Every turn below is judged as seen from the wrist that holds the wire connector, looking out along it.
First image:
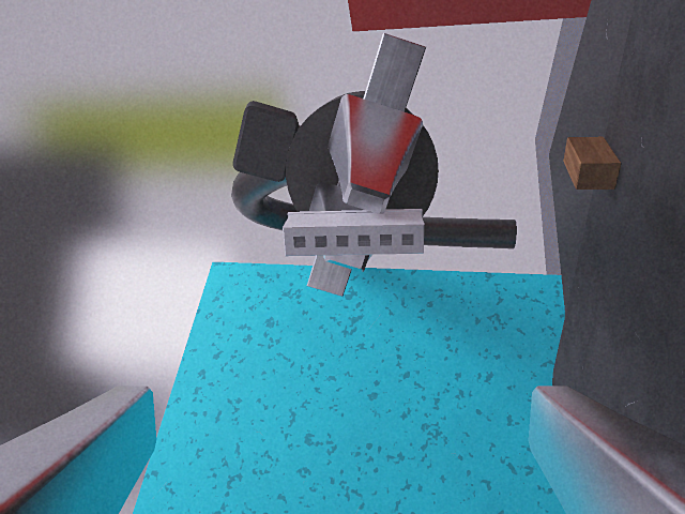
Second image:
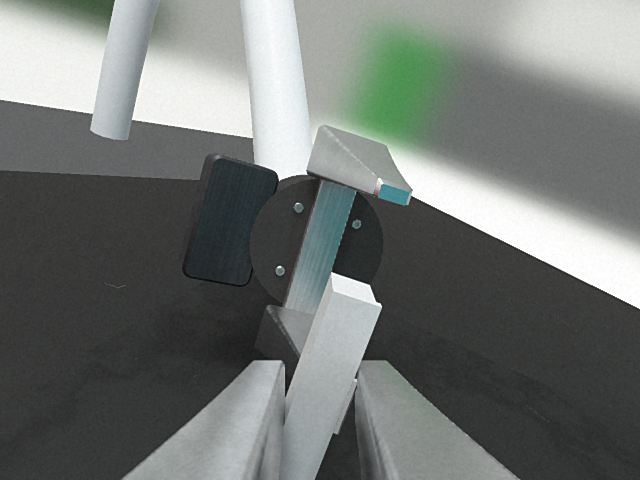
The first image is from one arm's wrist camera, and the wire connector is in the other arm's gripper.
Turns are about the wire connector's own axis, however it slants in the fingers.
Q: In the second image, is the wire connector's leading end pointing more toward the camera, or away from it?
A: away
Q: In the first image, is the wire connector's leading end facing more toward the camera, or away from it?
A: toward
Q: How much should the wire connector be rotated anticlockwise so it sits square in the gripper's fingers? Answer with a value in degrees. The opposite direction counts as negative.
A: 19
